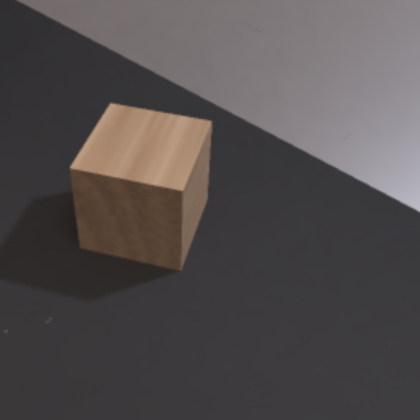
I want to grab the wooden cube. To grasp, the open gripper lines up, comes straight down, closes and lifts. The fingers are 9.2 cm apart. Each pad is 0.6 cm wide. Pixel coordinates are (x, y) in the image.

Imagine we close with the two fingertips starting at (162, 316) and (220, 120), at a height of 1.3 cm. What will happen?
It's held firmly, and lifts cleanly.
